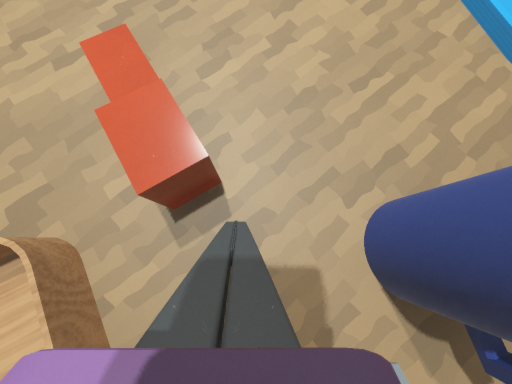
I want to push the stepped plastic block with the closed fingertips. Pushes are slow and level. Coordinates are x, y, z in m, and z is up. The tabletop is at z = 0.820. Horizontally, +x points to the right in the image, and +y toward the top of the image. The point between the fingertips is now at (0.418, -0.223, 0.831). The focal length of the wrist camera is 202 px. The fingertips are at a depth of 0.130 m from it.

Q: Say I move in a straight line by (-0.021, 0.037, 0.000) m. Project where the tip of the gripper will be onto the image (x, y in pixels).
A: (206, 172)

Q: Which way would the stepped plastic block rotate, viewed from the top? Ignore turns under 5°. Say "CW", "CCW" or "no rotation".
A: no rotation
